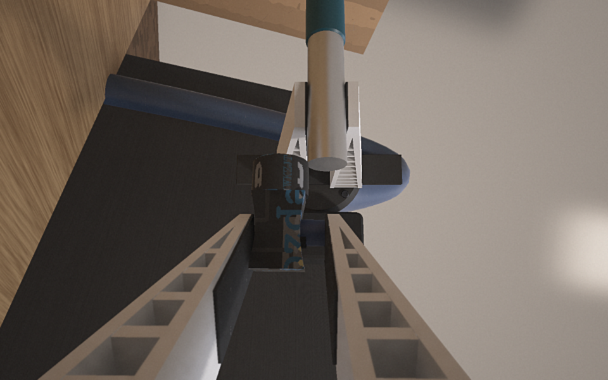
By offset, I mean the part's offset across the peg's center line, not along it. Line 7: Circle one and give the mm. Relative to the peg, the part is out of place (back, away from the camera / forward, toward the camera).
Forward, toward the camera, 1.8 mm
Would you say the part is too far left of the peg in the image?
Yes
